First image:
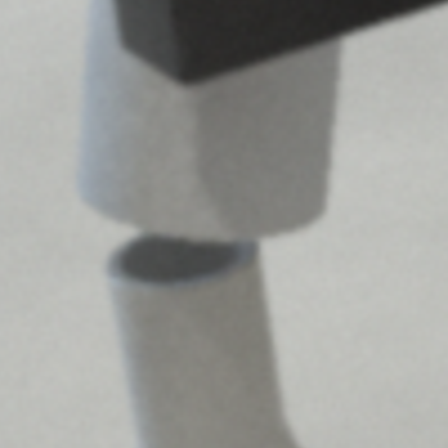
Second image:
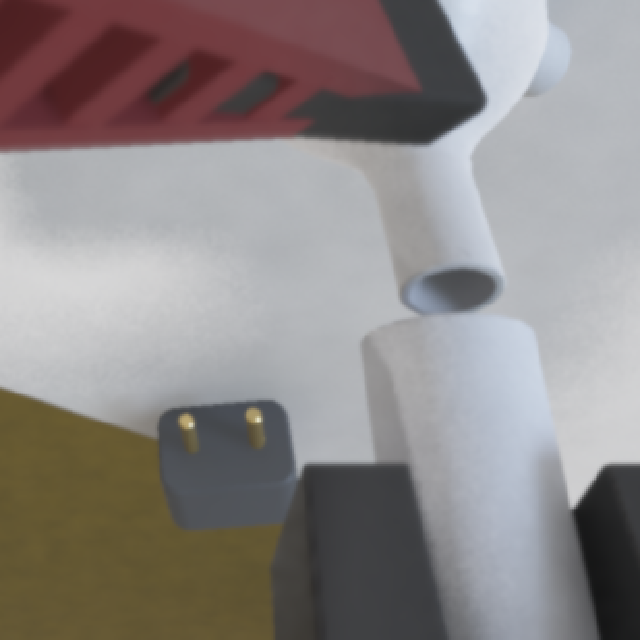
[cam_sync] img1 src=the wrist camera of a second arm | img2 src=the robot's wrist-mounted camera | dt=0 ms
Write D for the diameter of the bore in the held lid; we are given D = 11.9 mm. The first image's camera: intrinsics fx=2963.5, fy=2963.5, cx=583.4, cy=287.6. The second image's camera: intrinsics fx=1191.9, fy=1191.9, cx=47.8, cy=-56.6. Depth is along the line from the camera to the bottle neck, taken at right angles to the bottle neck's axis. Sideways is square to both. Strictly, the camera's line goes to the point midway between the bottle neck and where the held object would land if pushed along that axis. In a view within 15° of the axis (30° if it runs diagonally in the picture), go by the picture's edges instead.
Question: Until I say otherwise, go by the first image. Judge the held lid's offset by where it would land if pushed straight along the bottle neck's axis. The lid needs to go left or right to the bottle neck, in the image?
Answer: Left

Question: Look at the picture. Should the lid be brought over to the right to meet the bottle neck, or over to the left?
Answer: left

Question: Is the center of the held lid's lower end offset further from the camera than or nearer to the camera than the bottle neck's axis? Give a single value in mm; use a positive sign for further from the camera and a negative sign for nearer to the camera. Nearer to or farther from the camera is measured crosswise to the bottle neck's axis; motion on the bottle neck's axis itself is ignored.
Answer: -1

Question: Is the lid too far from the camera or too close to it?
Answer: Too close to the camera, by 1 mm.

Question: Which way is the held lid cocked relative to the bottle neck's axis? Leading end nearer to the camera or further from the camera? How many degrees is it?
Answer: Nearer, 5 degrees

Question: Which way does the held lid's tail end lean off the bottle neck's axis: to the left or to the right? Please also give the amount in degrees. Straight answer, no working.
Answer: Right, 13 degrees
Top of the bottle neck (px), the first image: (181, 254)
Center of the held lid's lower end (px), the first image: (202, 198)
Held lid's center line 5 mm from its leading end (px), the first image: (208, 124)
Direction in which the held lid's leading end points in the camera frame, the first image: [-0.12, 0.93, 0.34]
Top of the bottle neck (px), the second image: (452, 291)
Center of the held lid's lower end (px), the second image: (444, 337)
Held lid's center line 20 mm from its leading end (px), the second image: (485, 573)
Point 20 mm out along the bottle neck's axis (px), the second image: (512, 502)
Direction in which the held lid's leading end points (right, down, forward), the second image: [0.01, -0.83, 0.56]
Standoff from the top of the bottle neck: 4 mm
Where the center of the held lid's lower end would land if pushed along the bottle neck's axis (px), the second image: (434, 299)
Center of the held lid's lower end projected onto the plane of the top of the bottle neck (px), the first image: (211, 254)
